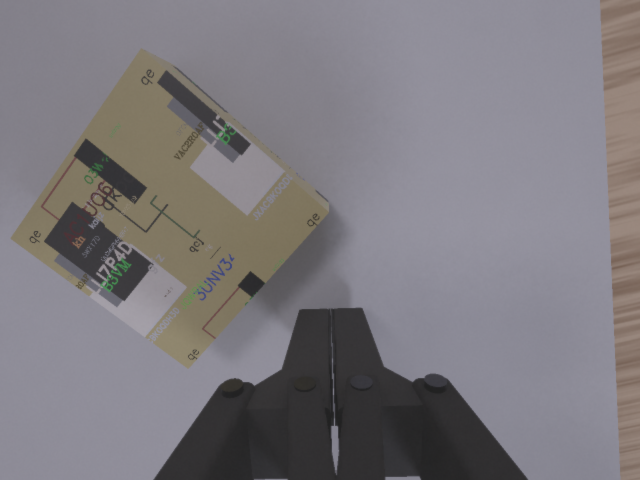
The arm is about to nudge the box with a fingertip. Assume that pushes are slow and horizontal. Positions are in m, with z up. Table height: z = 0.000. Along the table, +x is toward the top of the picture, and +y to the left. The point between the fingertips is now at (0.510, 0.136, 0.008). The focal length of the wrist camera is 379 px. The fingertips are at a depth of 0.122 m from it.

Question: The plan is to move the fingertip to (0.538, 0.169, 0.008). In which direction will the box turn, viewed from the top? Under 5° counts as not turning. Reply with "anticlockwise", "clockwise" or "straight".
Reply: straight

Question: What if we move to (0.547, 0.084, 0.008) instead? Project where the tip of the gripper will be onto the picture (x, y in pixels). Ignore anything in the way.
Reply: (510, 219)
